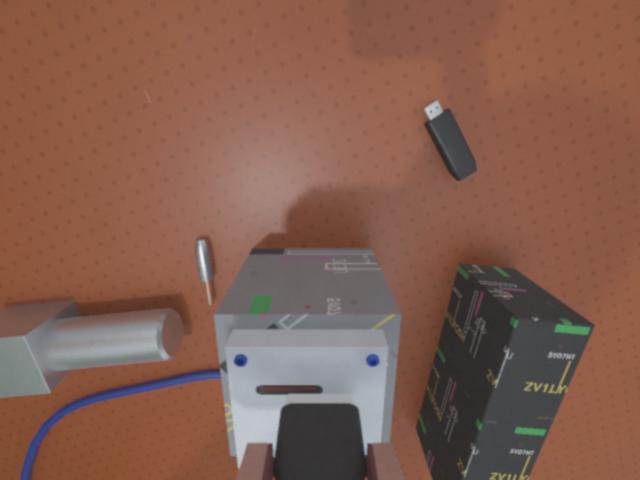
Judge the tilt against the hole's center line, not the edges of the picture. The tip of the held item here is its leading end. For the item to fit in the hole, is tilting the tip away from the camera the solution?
Yes

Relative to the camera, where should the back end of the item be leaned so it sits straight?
Toward the camera

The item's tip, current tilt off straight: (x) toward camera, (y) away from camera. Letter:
x

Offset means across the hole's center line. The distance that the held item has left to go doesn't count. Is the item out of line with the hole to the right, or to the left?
right

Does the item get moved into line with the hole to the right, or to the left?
left

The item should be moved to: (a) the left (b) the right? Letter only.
a
